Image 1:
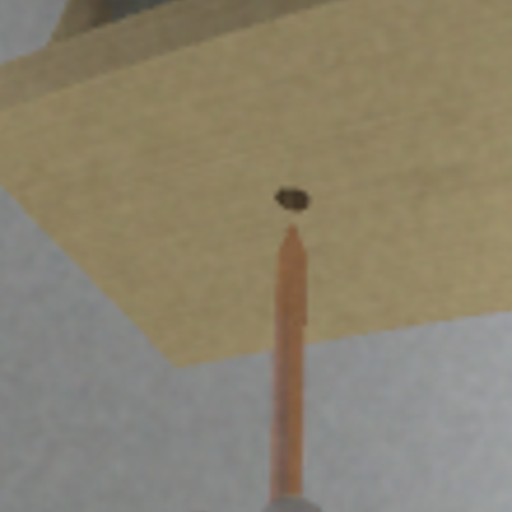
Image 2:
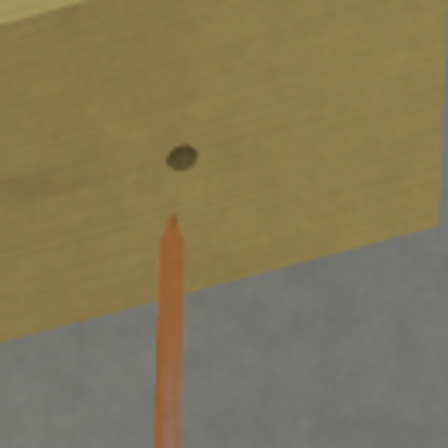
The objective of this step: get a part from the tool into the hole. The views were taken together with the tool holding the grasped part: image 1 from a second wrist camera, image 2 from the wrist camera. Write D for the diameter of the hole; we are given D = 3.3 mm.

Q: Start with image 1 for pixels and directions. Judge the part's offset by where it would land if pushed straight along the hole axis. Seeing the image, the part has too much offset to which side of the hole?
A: The right
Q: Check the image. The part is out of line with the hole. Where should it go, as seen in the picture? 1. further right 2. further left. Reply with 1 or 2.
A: 2
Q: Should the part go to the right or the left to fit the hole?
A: It should go to the left.
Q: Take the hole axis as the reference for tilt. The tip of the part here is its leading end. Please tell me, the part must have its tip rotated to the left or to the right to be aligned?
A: To the right.
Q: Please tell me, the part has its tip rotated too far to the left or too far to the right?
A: Too far to the left.
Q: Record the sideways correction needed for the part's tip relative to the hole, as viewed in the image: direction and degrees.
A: Right, 10°
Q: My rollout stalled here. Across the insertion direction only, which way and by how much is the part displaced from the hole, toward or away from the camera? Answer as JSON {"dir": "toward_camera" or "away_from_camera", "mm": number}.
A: {"dir": "toward_camera", "mm": 3}
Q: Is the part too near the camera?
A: Yes
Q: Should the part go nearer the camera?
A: No
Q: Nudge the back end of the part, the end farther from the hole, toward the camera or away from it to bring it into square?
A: Away from it
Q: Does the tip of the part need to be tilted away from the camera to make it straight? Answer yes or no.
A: no
